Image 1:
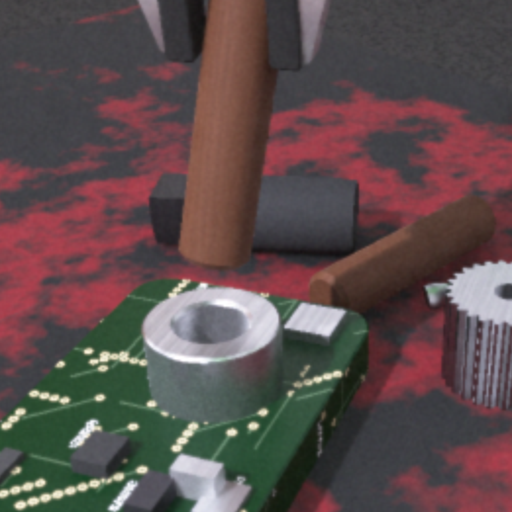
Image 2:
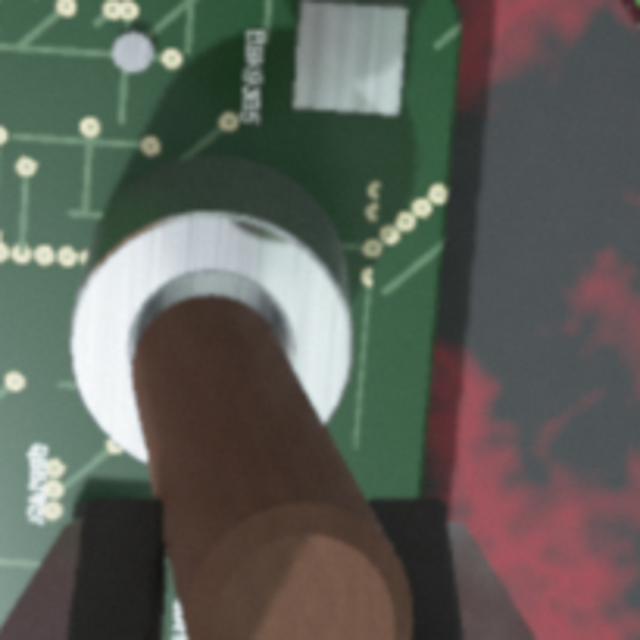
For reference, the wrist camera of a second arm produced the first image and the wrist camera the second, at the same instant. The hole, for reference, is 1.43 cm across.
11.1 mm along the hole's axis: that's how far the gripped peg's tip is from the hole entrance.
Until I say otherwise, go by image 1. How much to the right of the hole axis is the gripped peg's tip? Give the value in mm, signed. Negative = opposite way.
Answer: +1.4
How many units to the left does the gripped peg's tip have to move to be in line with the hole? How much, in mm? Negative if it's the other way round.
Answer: +1.4
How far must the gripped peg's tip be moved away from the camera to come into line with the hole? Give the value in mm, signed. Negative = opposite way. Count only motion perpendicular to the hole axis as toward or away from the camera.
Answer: -3.5
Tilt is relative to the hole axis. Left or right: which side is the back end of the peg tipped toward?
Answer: Right
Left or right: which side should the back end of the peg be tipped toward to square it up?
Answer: Left
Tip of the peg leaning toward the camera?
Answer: Yes
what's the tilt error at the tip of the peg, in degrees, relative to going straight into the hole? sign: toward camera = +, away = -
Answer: +9.0°
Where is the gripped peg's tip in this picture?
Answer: [213, 260]
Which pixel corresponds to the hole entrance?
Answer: [211, 321]
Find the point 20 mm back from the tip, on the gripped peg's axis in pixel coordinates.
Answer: [228, 154]
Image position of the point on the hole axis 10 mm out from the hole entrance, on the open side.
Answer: [207, 275]
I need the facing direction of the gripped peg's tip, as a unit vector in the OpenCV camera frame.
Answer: [-0.17, 0.90, 0.41]
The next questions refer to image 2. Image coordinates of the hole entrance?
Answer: [211, 349]
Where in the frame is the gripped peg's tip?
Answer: [206, 369]
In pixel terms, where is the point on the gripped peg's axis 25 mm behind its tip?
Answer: [239, 457]
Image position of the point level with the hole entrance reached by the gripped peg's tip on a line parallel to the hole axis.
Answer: [209, 310]
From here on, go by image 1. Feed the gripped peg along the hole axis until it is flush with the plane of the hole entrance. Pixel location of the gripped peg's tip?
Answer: [218, 311]
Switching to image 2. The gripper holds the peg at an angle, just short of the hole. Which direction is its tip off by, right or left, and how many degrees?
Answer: Left, 6.5 degrees
